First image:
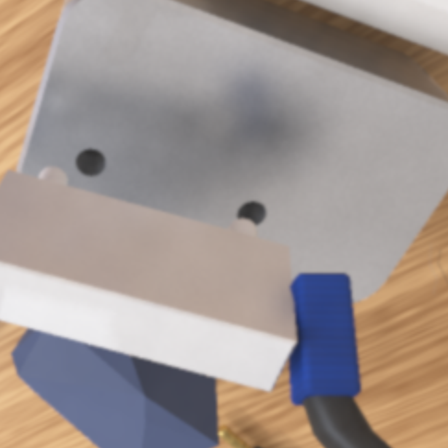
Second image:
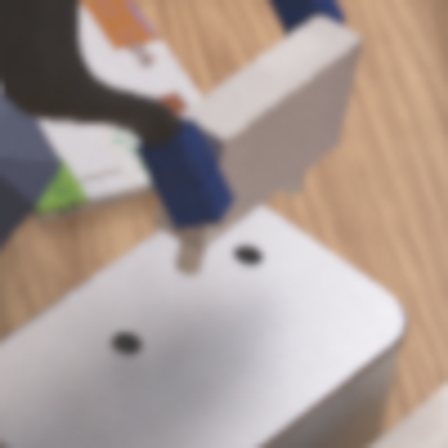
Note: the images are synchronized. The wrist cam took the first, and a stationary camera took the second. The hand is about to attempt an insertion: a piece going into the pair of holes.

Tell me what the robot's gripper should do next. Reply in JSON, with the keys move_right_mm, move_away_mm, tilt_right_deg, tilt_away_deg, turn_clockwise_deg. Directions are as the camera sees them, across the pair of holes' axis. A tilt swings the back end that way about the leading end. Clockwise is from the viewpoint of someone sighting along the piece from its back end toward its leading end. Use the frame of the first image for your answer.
{"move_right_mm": 4.8, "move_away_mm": 6.2, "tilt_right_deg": 7, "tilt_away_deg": 0, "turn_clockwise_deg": 6}
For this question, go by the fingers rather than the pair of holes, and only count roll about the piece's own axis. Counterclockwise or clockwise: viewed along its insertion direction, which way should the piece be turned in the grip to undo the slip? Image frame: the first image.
It should be turned counterclockwise in the grip.
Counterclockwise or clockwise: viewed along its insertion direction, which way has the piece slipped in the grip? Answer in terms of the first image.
It has slipped clockwise in the grip.
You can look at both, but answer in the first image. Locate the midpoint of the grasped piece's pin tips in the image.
(148, 203)
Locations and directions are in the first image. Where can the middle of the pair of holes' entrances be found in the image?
(173, 189)
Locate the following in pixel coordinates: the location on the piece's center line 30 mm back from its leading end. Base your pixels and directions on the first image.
(125, 304)
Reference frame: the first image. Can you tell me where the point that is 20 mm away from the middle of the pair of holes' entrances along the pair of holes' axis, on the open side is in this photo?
(177, 241)
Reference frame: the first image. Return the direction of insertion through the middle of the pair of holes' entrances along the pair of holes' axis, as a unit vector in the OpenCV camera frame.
[0.01, -0.58, 0.81]
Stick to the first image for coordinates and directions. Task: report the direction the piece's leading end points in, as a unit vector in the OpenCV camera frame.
[0.13, -0.59, 0.80]
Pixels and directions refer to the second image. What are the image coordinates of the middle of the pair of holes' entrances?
(188, 298)
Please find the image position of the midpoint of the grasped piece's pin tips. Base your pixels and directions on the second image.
(239, 228)
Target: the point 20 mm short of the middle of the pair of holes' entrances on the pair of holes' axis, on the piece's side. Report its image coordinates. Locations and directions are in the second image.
(202, 221)
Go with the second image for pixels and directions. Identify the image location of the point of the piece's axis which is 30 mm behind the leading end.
(268, 97)
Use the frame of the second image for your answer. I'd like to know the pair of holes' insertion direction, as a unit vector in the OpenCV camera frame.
[-0.13, 0.82, 0.56]
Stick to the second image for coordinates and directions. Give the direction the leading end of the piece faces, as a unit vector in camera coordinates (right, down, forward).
[-0.17, 0.87, 0.45]
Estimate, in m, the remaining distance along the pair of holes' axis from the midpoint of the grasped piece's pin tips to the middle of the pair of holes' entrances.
0.017 m
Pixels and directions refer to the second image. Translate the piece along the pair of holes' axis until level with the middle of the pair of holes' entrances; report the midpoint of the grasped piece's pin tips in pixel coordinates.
(227, 291)
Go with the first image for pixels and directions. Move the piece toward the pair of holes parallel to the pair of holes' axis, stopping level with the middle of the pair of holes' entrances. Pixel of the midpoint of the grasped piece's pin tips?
(147, 162)
